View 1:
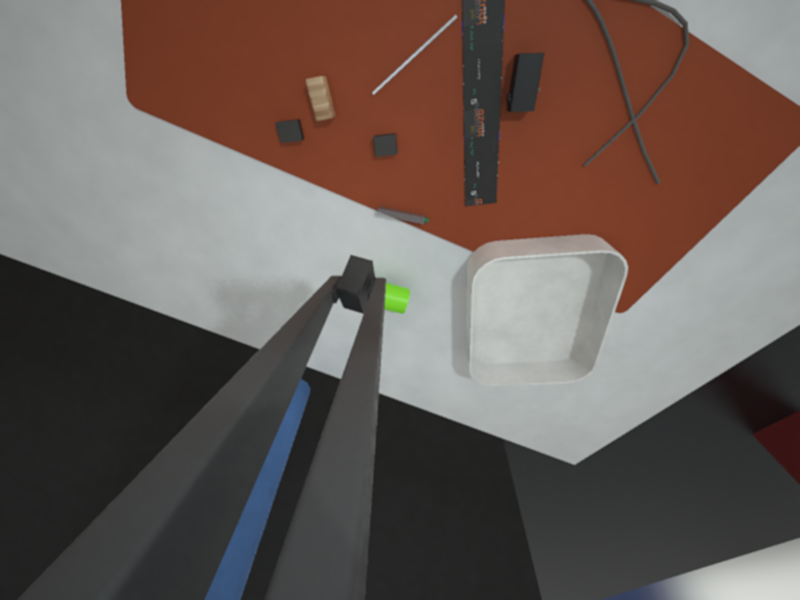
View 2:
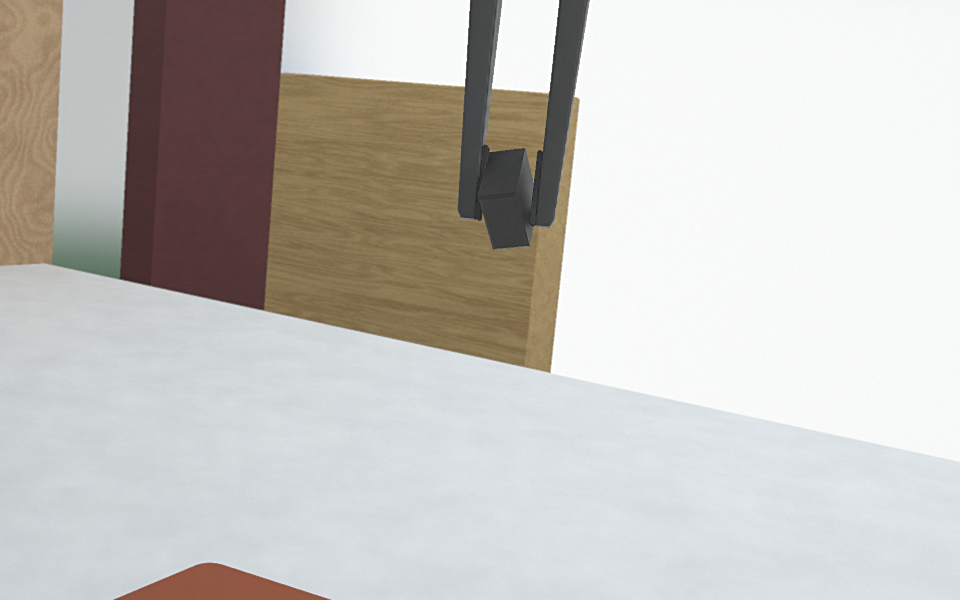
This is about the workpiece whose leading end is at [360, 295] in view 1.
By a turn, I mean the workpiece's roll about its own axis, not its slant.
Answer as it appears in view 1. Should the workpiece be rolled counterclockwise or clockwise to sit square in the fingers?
counterclockwise
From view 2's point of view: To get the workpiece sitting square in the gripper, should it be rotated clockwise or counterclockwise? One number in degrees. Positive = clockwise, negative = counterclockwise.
14
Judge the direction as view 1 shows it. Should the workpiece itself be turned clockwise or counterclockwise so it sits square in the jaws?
counterclockwise
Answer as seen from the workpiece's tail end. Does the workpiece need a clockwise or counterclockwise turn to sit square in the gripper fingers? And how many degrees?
counterclockwise, 14°
